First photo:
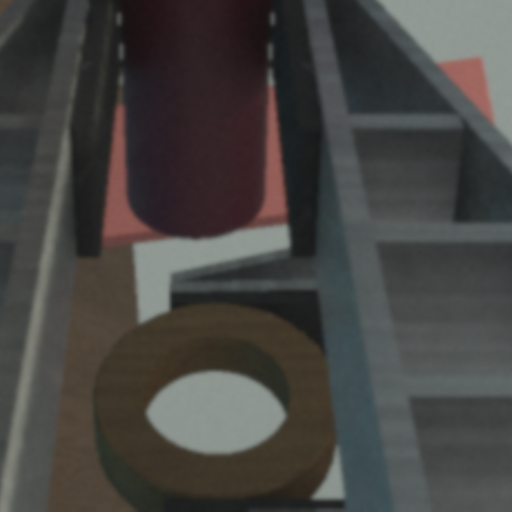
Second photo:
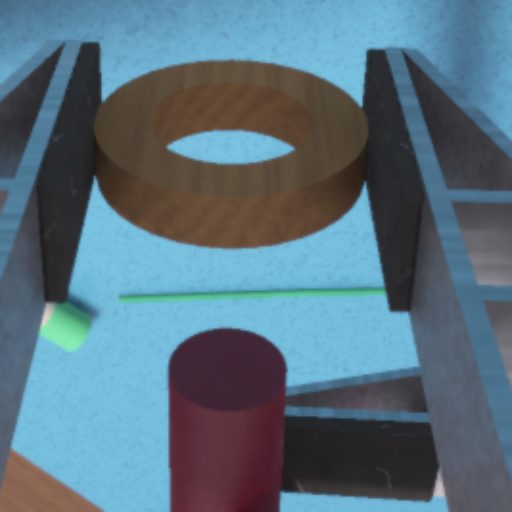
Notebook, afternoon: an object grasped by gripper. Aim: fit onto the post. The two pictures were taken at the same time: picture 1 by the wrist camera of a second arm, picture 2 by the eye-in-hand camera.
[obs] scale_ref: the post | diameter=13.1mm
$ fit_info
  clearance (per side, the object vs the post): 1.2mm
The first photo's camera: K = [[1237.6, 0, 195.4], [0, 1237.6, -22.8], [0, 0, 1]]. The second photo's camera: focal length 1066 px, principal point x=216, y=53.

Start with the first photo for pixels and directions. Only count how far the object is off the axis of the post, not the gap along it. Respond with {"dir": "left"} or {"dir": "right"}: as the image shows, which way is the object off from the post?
{"dir": "right"}
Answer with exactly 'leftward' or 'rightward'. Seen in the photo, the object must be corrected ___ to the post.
leftward
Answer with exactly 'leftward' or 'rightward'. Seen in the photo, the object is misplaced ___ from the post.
rightward
